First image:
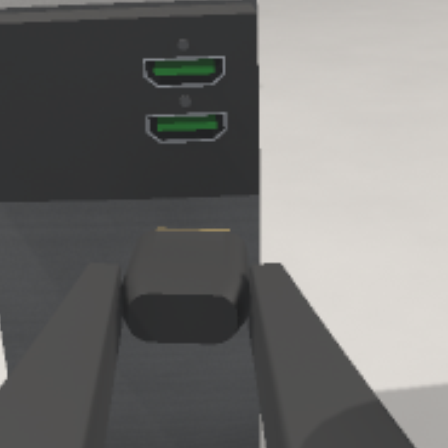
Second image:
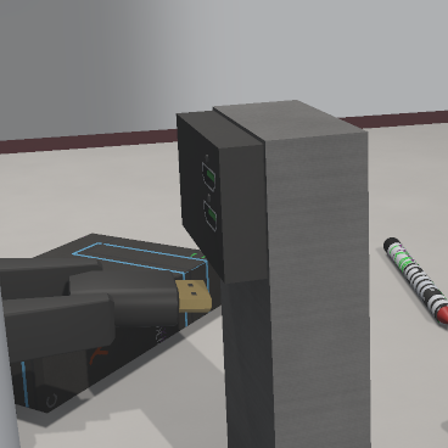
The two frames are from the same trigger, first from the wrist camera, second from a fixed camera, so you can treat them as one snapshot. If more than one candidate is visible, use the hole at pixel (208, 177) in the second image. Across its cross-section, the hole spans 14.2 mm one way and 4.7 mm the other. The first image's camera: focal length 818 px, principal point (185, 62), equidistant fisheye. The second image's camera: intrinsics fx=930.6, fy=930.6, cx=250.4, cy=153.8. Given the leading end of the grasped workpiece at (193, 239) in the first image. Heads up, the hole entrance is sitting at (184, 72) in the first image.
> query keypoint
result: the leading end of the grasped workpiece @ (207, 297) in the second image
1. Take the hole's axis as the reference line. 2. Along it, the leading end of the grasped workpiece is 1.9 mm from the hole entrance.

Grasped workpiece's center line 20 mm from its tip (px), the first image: (187, 278)
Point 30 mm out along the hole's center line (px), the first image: (184, 120)
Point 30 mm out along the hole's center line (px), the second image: (93, 188)
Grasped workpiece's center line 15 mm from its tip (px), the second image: (151, 297)
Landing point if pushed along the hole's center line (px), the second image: (214, 296)
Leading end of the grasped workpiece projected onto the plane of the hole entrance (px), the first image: (193, 235)
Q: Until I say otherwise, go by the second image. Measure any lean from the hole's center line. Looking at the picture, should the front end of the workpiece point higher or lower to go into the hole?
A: higher
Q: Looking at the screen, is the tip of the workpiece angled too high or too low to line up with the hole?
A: Too low
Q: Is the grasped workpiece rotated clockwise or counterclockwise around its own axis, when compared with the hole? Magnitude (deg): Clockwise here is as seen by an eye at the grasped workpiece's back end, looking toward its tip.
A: 2° clockwise
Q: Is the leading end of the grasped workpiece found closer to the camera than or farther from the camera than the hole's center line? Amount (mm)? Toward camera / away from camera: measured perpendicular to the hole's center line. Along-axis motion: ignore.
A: 9.5 mm farther
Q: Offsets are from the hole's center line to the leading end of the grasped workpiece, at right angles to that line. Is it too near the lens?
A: No
